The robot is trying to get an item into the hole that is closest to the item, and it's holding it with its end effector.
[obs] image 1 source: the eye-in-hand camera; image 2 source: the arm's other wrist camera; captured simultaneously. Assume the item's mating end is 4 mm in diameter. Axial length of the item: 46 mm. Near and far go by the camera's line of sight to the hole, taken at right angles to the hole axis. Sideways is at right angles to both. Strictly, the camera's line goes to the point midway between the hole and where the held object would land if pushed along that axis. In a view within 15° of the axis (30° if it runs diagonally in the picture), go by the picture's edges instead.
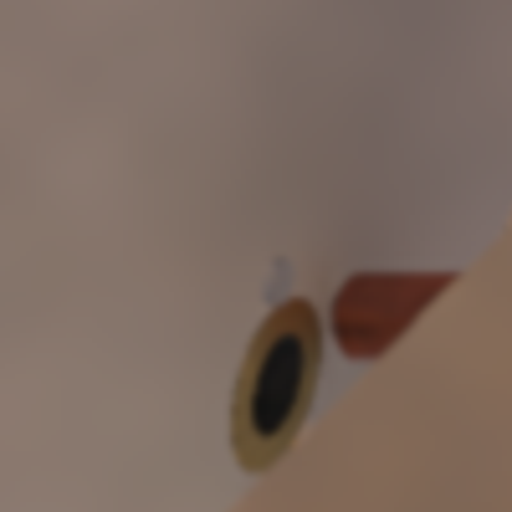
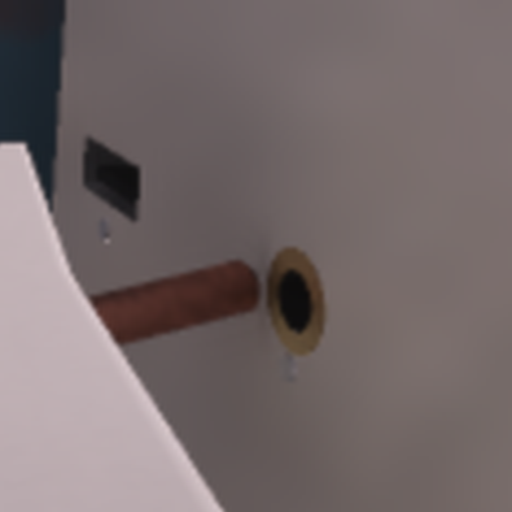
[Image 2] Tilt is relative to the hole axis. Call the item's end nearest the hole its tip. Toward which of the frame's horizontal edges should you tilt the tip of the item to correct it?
Toward the bottom edge
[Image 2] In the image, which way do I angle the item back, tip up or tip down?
Tip down
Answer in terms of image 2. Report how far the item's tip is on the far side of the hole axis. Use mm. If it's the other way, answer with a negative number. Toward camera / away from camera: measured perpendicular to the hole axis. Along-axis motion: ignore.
5.2
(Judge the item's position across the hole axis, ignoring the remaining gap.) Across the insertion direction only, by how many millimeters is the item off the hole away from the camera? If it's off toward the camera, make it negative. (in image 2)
+5.2 mm
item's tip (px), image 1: (346, 315)
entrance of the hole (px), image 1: (277, 384)
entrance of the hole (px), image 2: (295, 301)
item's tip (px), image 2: (251, 283)
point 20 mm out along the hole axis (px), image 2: (33, 316)
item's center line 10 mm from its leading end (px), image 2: (130, 314)
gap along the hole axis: 0.4 mm
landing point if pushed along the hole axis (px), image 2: (256, 283)
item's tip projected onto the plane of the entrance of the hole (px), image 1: (338, 314)
